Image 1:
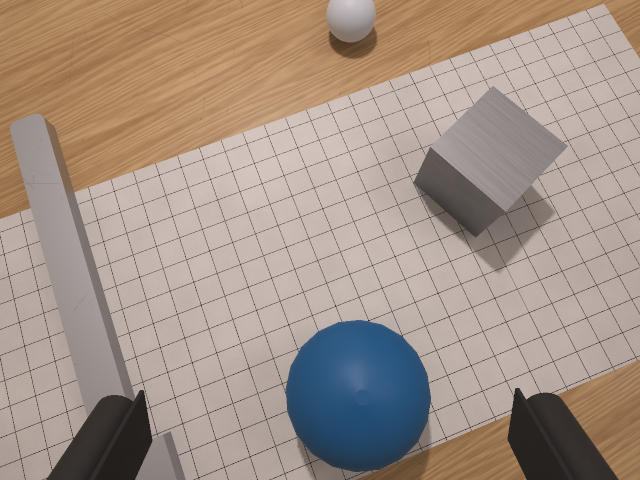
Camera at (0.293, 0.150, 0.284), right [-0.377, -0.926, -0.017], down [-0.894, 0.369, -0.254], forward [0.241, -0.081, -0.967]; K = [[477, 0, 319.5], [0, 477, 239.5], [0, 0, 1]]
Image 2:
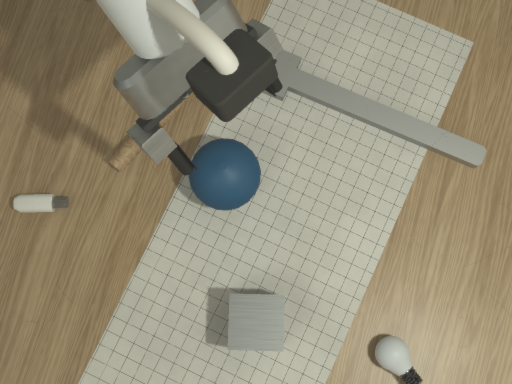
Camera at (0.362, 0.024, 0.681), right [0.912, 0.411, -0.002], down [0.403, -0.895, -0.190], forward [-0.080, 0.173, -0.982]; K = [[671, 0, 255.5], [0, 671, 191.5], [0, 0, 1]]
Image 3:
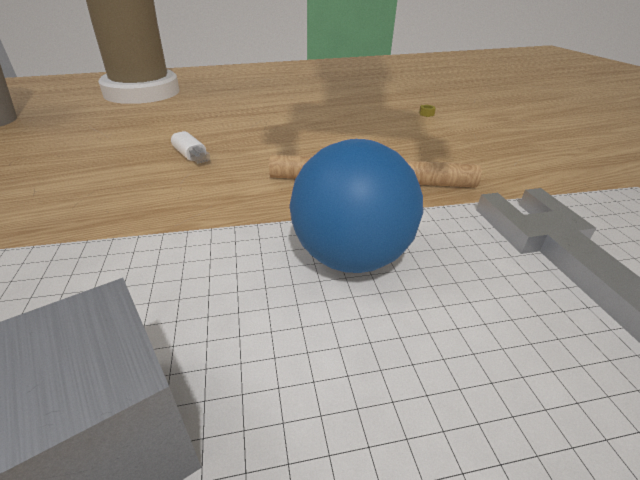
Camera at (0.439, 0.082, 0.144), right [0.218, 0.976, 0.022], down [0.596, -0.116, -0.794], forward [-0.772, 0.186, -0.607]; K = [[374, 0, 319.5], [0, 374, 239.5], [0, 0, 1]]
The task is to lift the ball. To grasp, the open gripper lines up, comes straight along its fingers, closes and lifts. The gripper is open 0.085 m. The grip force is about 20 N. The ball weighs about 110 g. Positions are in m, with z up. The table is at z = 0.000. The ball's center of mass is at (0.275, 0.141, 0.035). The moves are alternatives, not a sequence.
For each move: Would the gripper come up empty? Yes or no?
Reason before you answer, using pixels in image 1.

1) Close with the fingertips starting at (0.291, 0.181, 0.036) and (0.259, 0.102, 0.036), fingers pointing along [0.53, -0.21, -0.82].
Open fingertips: (271, 393) and (443, 392)
Their height above the table: 0.036 m
Way in: clear.
The fingers overlap it by 0.035 m from their tips.
Width at the pads: 0.070 m
Once gripped, the pads press on it about 5° from head-on.
Weight: about 110 g
Center of mass: (357, 392)
The pads can hold that.
Answer: No

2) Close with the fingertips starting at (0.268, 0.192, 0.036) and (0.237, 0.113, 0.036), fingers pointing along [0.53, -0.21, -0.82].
Open fingertips: (266, 446) and (442, 446)
Their height above the table: 0.036 m
Way in: clear.
The fingers overlap it by 0.019 m from their tips.
They meet a corner or a slope.
That's too steep for friction to hold.
Answer: Yes
